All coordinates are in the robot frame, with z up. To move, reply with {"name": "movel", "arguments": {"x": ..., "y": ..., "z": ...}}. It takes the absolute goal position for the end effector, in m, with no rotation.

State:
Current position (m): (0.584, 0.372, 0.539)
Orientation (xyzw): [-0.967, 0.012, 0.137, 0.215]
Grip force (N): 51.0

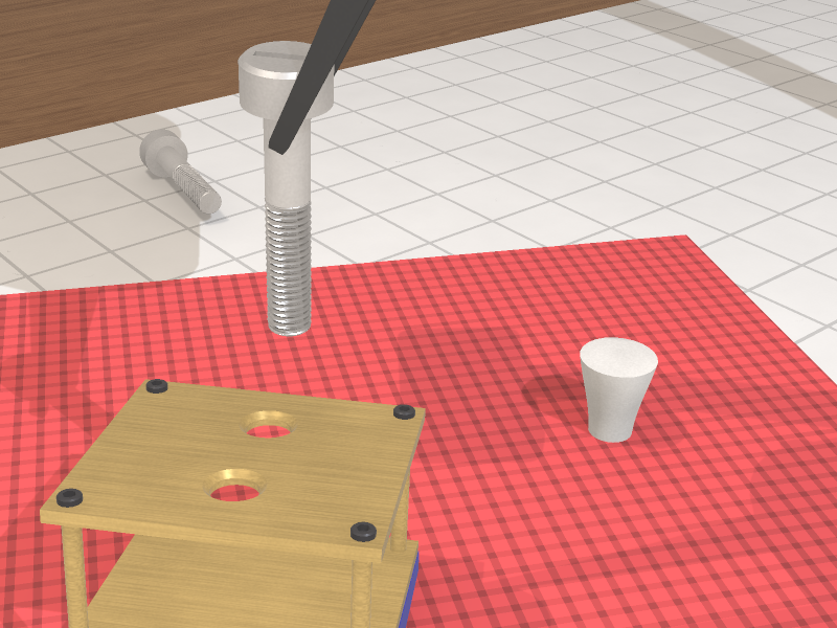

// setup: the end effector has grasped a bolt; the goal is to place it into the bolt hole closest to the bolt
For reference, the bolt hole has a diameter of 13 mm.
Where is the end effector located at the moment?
(0.584, 0.372, 0.539)
